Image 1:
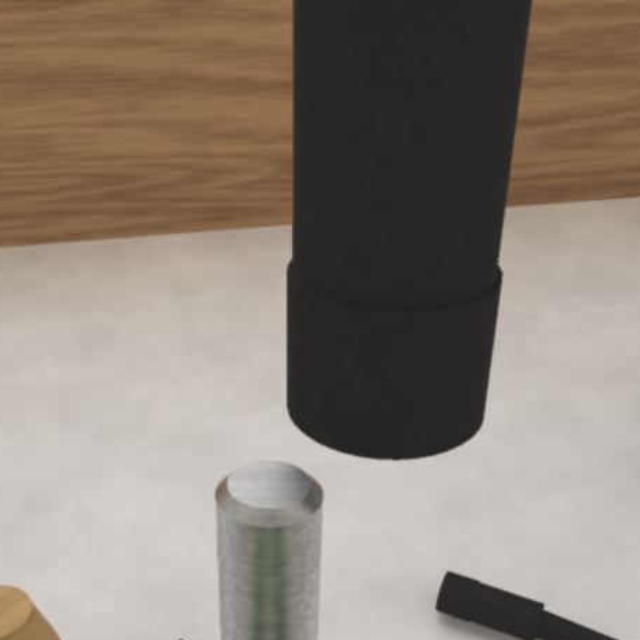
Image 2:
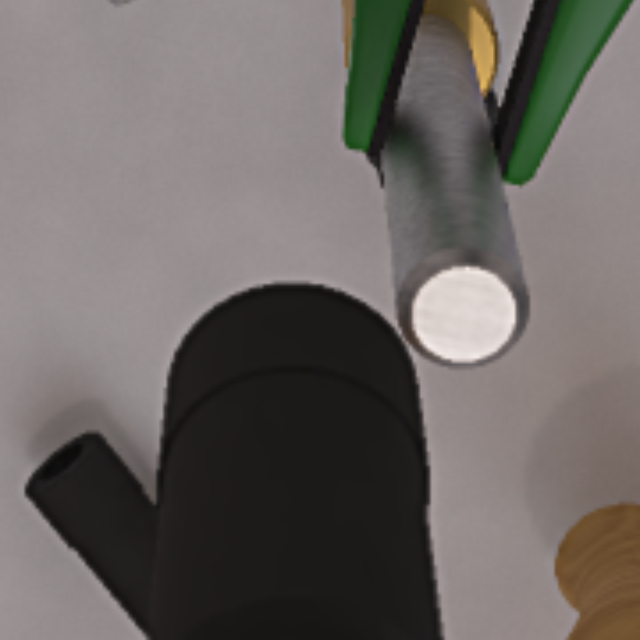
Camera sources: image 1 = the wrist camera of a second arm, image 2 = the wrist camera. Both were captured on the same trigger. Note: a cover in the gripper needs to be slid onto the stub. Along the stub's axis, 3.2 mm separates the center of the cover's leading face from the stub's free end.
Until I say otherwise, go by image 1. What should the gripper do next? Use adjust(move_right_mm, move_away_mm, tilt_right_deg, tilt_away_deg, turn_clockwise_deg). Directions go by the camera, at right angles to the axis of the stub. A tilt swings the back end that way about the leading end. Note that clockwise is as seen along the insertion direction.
adjust(-10.5, -9.1, 1, 0, 0)
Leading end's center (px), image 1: (383, 408)
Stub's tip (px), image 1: (269, 483)
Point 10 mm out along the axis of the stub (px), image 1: (268, 387)
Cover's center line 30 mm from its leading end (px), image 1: (404, 86)
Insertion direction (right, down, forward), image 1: [0.02, 0.87, 0.50]
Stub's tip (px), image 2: (464, 314)
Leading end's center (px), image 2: (292, 396)
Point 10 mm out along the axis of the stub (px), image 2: (473, 372)
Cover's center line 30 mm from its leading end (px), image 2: (294, 610)
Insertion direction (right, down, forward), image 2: [0.06, -0.38, 0.92]
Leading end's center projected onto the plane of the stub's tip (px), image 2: (292, 377)
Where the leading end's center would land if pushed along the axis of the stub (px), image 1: (381, 436)
